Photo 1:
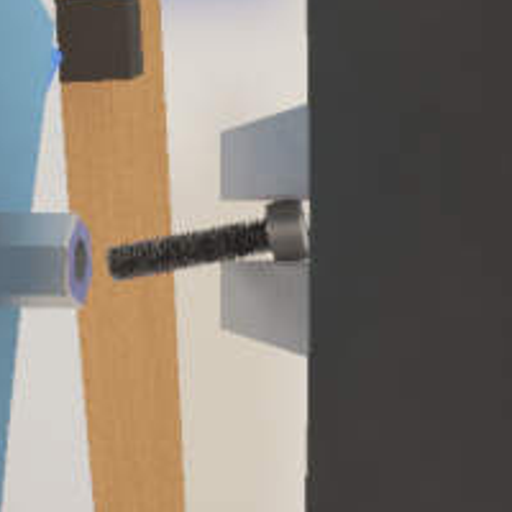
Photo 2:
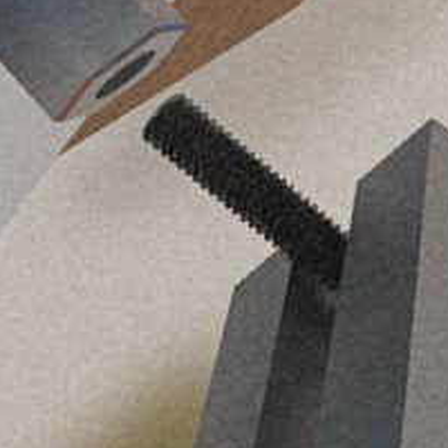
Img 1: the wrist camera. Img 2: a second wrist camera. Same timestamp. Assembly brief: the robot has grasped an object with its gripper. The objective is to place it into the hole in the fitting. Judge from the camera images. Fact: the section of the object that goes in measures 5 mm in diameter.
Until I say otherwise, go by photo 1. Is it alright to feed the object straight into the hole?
Not yet. Tilt the object's rear end 11 deg toward the bottom of the picture, pivoting on its tip. Shift the object 1 mm toward the viewer. Then push it straight in.
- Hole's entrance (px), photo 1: (80, 261)
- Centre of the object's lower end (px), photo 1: (111, 264)
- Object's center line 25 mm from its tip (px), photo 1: (303, 228)
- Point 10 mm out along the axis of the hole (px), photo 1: (156, 261)
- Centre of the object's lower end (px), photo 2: (162, 115)
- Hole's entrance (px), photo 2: (125, 74)
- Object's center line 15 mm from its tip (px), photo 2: (309, 237)
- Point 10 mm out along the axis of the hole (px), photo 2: (212, 172)
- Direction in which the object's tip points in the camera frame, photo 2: [-0.77, -0.64, -0.02]
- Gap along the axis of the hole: 4 mm
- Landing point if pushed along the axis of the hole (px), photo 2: (127, 75)
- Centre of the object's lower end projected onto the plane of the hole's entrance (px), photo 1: (81, 264)
